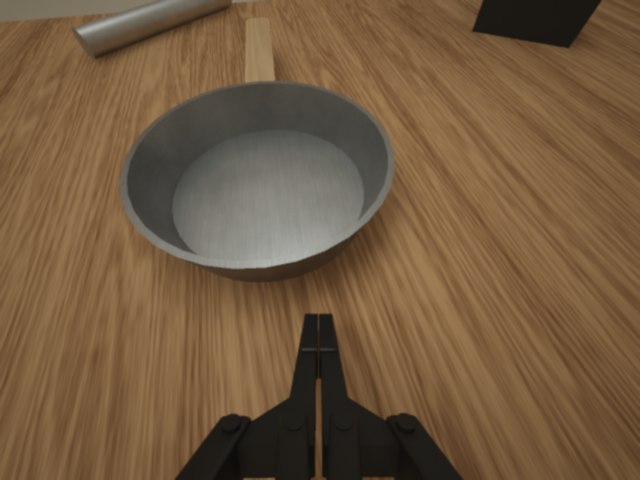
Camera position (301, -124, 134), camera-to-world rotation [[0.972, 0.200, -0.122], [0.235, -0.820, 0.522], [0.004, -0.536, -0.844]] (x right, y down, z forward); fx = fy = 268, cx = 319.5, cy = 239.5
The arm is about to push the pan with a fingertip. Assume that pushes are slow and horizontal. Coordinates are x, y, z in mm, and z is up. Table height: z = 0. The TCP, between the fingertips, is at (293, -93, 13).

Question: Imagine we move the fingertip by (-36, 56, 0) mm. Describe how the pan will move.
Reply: It slides along with almost no turn.

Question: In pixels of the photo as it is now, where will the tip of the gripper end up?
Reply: (280, 213)

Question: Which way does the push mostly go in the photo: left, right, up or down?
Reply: up

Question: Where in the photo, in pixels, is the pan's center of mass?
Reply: (267, 168)
